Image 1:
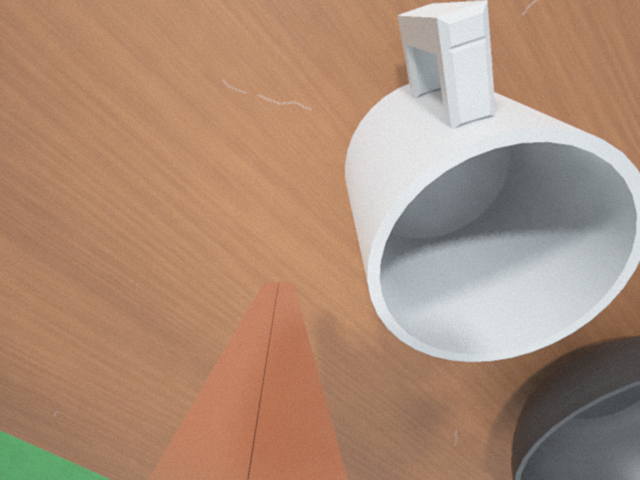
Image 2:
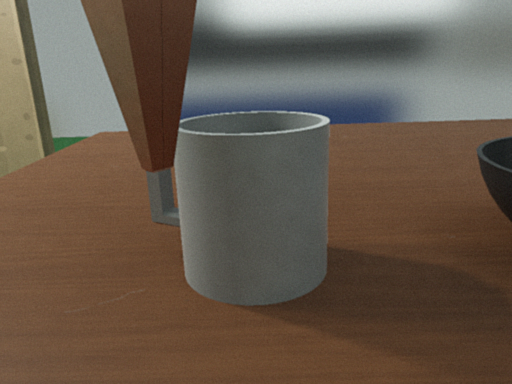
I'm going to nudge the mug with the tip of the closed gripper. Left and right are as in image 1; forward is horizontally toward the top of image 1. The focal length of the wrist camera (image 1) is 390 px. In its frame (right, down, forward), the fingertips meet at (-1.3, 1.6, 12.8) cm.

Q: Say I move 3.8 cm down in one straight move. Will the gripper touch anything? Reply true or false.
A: false
